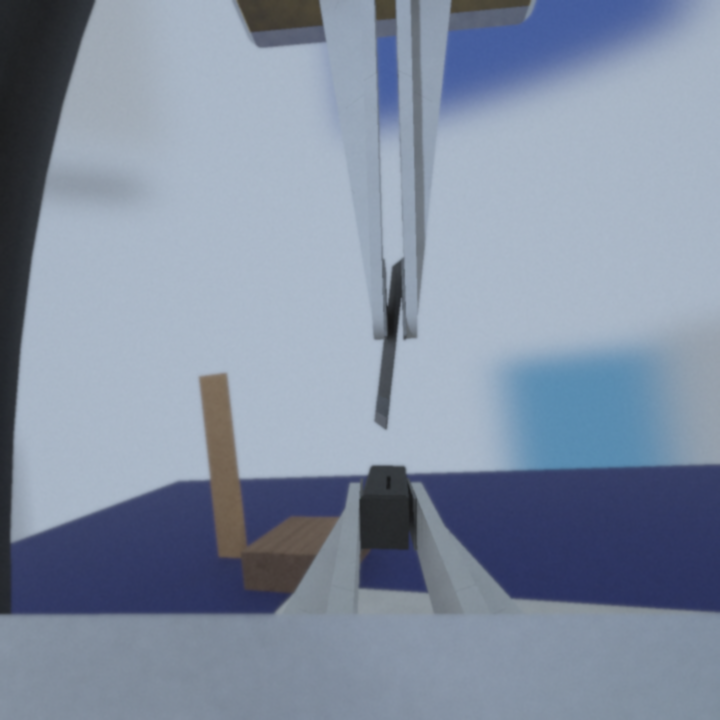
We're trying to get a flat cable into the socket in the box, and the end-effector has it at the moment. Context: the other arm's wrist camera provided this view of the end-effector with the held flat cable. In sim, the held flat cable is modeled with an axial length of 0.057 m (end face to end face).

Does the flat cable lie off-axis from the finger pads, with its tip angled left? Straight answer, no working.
Yes
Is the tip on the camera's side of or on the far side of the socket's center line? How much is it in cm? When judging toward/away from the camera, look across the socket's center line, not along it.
Camera's side, 0.10 cm
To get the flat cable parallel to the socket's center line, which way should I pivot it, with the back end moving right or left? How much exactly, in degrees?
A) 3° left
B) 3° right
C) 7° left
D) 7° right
C
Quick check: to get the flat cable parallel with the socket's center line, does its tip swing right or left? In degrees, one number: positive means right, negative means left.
7
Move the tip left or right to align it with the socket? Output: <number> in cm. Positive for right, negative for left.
0.27
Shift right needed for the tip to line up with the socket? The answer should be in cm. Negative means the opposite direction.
0.27
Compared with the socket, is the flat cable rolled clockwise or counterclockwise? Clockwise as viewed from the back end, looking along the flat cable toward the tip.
Counterclockwise
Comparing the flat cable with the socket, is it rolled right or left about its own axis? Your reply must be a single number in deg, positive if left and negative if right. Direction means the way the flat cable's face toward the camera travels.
-15
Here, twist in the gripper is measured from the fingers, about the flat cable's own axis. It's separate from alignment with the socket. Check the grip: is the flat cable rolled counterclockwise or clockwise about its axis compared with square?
Counterclockwise
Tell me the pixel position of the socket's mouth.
(388, 481)
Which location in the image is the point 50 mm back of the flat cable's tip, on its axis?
(396, 282)
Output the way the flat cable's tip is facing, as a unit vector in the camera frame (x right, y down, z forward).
[-0.11, 0.99, 0.00]
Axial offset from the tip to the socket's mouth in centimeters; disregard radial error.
1.96 cm
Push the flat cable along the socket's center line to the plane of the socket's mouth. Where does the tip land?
(380, 482)
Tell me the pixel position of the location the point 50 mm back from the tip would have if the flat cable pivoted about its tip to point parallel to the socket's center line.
(378, 282)
